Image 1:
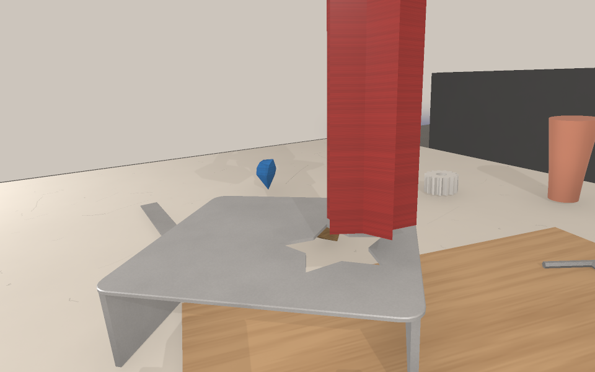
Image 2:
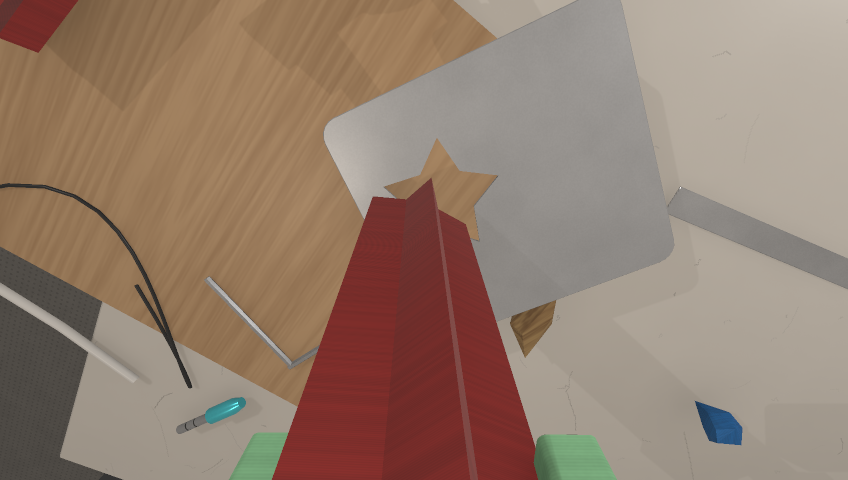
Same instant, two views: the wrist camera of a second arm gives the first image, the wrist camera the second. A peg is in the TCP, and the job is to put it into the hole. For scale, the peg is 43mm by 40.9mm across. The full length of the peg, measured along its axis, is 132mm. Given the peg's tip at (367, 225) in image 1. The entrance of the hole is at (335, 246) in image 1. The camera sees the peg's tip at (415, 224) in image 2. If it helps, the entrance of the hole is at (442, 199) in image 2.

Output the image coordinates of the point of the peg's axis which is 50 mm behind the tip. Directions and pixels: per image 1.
(369, 116)

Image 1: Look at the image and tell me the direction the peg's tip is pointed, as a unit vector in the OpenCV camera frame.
[0.01, 0.98, 0.19]

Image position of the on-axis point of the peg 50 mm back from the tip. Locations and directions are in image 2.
(414, 284)

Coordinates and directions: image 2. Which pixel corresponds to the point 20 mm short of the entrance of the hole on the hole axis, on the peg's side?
(443, 210)

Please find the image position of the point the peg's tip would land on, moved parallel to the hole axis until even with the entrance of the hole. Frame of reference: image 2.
(416, 218)

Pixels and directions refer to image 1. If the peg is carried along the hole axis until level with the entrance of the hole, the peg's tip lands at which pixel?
(367, 244)

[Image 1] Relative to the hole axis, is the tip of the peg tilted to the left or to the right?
Left

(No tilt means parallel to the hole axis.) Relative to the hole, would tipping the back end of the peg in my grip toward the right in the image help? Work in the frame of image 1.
No

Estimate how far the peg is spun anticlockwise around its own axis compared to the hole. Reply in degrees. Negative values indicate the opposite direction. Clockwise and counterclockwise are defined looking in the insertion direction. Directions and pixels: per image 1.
-24

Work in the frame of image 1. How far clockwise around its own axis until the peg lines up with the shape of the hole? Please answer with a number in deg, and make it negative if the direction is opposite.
-24

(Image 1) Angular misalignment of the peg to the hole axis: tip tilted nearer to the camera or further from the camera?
Nearer
